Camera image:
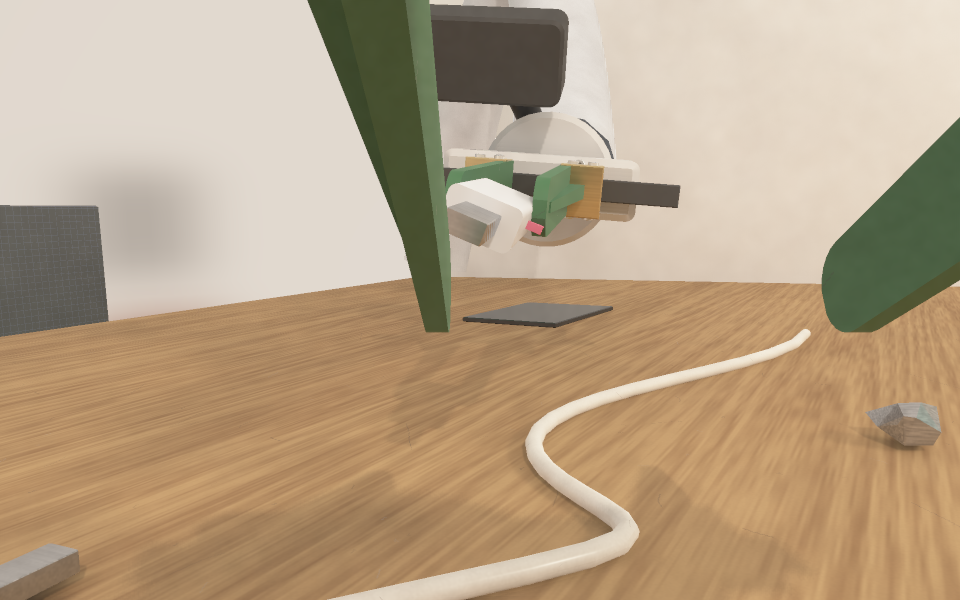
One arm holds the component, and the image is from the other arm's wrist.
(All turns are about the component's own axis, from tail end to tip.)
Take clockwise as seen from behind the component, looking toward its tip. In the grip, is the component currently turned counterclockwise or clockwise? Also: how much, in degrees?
counterclockwise, 18°
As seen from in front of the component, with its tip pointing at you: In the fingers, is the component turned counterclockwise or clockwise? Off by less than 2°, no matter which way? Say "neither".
clockwise
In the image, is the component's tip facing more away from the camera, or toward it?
toward
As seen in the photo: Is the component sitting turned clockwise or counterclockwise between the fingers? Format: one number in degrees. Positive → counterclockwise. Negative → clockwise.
-18
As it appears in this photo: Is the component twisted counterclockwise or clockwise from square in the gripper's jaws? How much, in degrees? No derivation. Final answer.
clockwise, 18°
